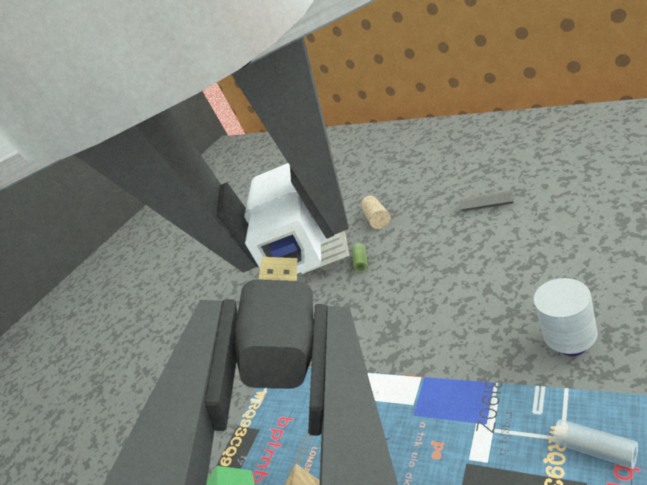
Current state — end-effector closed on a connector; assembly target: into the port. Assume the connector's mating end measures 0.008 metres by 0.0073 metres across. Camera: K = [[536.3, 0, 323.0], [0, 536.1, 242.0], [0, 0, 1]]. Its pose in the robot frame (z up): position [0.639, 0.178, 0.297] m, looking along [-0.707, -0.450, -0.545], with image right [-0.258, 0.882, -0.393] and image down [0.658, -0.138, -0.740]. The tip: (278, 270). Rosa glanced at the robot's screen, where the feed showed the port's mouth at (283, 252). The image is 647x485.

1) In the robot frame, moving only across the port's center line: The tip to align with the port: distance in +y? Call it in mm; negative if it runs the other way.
+0.1
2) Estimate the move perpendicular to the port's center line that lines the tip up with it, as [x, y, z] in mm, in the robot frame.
[0.1, 0.1, -1.5]
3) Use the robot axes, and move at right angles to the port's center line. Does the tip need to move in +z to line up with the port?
No
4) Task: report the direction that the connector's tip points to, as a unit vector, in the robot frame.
[-0.94, -0.34, -0.05]
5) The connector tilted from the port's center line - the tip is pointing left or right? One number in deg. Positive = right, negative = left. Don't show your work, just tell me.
-1
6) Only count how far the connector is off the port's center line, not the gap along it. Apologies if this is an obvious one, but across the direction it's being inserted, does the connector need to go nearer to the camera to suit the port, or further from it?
further
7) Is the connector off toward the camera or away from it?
toward
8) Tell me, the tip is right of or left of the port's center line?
Left
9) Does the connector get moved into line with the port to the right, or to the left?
right
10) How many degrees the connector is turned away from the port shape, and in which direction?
27° clockwise
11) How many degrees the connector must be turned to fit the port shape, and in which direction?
27° counterclockwise
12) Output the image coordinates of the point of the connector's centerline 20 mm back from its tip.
(275, 329)
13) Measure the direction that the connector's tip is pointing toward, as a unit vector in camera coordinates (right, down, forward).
[-0.04, -0.53, 0.84]
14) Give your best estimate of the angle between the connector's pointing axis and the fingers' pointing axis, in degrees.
19
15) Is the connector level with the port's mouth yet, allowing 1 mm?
No
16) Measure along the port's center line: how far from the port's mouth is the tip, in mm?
9.4 mm
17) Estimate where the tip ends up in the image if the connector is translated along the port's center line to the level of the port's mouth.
(280, 248)
